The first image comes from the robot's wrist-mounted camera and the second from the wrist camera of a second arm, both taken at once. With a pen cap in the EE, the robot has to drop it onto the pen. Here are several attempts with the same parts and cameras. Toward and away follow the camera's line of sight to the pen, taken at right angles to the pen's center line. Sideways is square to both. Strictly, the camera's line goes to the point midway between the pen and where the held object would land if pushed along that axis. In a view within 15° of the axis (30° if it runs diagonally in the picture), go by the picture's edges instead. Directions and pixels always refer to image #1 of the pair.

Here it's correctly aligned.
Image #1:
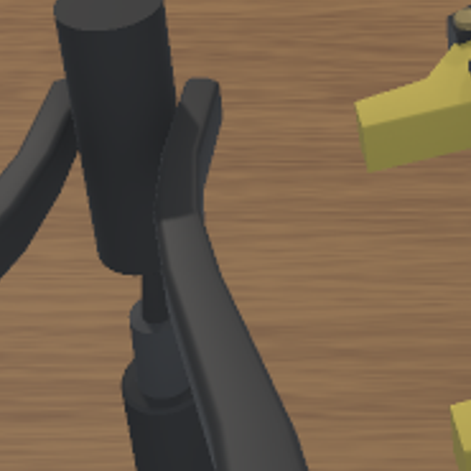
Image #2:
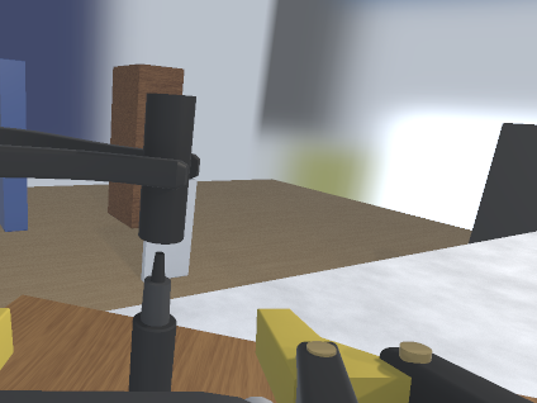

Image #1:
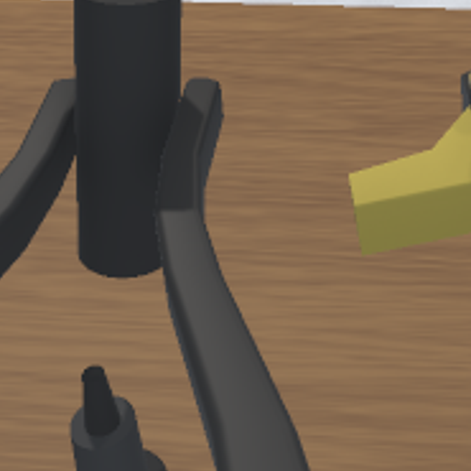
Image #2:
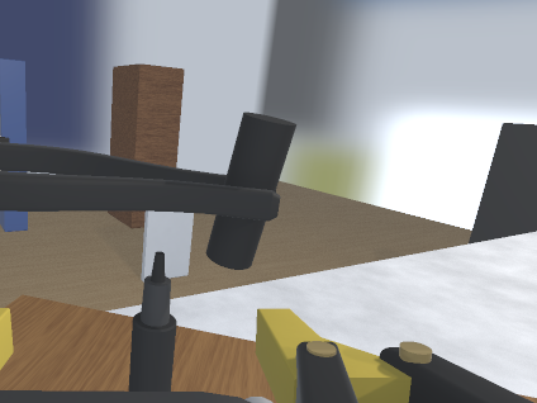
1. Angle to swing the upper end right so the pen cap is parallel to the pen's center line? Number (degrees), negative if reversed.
-8
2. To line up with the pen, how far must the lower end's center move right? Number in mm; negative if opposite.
-7.4
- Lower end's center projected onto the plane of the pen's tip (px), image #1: [129, 256]

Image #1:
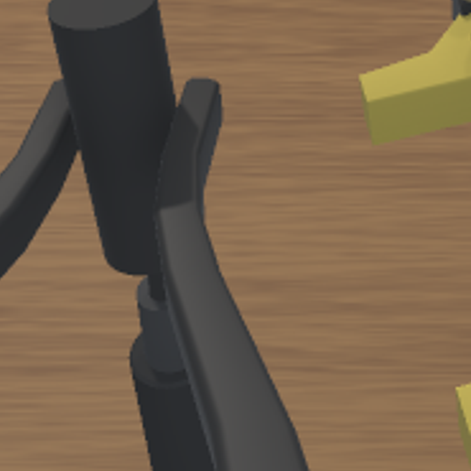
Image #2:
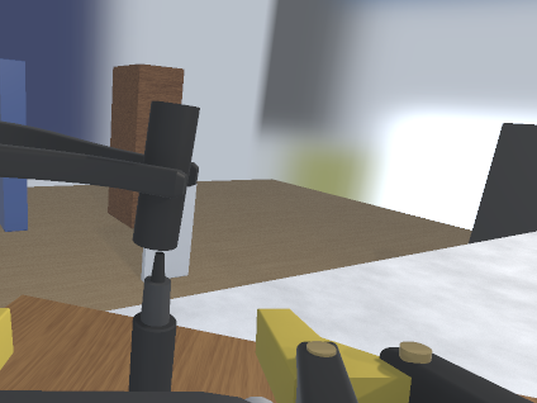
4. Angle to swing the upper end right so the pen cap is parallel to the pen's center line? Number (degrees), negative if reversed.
+1
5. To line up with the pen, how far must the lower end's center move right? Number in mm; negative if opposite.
+0.5
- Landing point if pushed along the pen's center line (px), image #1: [154, 256]

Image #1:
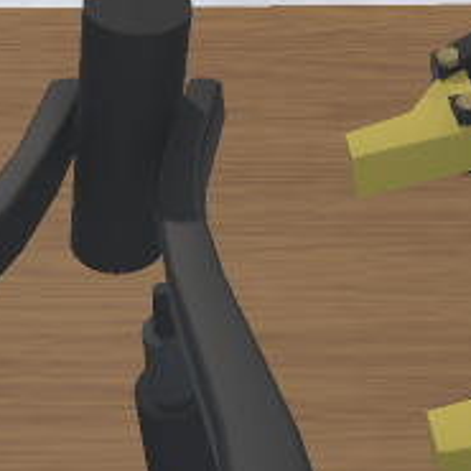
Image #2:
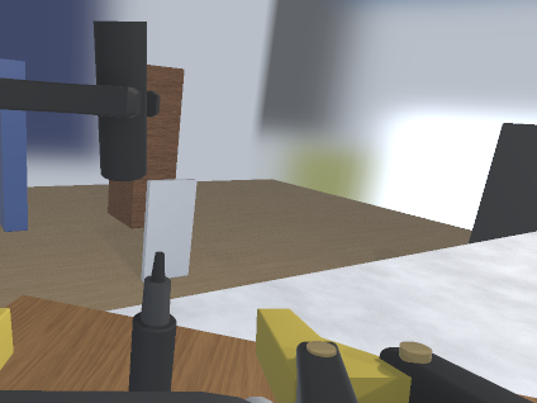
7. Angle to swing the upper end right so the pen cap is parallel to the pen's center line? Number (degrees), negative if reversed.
-10
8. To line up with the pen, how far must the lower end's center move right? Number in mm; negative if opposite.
+5.0
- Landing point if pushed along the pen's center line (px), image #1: [138, 351]
